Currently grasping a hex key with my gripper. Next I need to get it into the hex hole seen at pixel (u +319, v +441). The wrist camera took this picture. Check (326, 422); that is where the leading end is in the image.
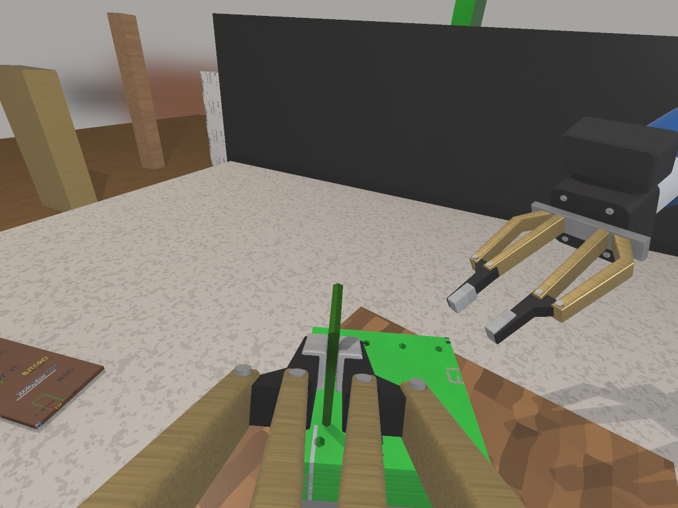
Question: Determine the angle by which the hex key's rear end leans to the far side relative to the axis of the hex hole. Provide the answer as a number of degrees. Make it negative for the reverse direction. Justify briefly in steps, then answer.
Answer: If it were straight, the hex key would be seen about 33° from end-on
It's seen about 26° from end-on
Its rear end leans 33 - 26 = 7° to the near side, so its leading end points to the far side
Final answer: -7
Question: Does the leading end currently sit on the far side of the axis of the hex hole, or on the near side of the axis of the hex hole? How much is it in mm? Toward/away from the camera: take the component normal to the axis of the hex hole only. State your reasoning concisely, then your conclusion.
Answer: Leading end at (326, 422), hex hole at (319, 441)
Gap along the axis ≈ 1.7 mm
Pushed straight in, it lands at (326, 424)
Its miss has a component of 17.6 px to the far side
Scale that way ≈ 2.01 px/mm
Offset = 17.6 / 2.01 = 8.8 mm
Final answer: 8.8 mm to the far side
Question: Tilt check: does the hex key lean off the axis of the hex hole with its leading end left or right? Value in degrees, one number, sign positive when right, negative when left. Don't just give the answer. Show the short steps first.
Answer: Leading end at (326, 422)
50 mm back along its center line: (331, 360)
If it were straight, that would be at (332, 348)
The difference has a component of 0.1 px left
At about 2.47 px/mm, that's 0.1 / 2.47 = 0.0 mm
Its rear end leans asin(0.0 / 50) = 0° that way
Final answer: 0
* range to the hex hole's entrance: 17.9 cm
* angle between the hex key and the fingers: 56°
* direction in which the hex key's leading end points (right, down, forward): [-0.07, 0.79, 0.60]
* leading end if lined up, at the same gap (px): (319, 439)
